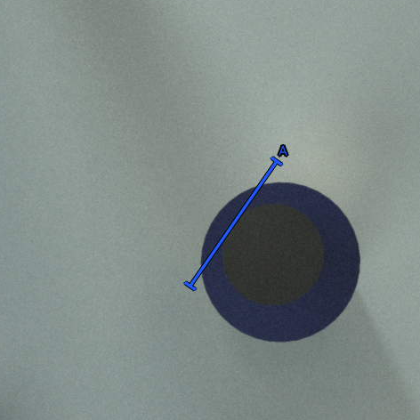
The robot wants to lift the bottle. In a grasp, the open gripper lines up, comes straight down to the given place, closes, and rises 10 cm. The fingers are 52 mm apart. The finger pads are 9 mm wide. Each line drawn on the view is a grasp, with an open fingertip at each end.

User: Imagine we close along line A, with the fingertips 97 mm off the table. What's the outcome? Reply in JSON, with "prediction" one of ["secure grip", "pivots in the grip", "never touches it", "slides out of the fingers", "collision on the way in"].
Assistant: {"prediction": "slides out of the fingers"}
